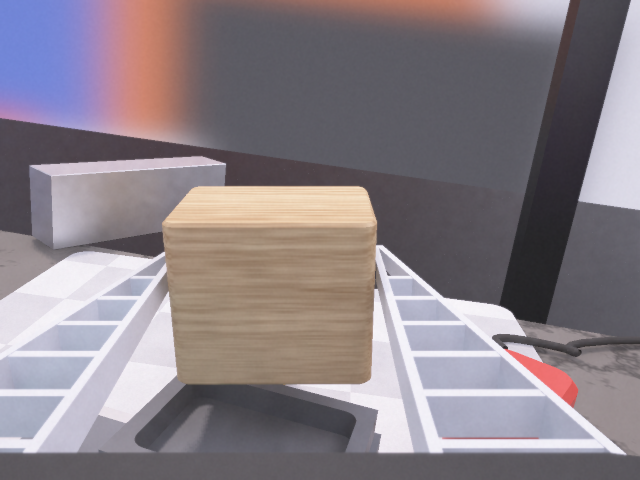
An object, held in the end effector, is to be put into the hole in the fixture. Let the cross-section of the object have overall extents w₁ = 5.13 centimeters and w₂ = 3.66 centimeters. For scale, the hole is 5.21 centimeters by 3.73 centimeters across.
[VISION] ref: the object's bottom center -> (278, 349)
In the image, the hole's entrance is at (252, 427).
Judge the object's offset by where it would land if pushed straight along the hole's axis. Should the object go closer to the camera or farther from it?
Closer

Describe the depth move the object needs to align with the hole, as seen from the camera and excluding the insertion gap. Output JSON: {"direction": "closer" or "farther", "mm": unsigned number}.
{"direction": "closer", "mm": 15}

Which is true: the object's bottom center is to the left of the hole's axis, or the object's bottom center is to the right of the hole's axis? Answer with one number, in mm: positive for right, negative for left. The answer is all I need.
5

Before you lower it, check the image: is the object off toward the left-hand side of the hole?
No

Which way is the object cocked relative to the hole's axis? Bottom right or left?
Right

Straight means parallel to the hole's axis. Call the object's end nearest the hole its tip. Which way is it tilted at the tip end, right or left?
right

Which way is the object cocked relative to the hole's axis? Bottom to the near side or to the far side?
Far side

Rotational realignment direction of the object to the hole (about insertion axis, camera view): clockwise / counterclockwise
clockwise

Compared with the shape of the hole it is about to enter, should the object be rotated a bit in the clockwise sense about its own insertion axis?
Yes

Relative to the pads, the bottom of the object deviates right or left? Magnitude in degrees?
0 deg

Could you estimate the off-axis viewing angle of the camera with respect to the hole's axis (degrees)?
53 deg

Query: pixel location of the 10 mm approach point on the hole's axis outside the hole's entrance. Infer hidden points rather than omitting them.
(255, 396)

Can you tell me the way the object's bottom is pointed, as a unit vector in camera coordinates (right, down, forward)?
[0.00, 0.94, 0.34]

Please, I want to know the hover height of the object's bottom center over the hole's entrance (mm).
16 mm

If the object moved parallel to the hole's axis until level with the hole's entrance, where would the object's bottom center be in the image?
(273, 397)
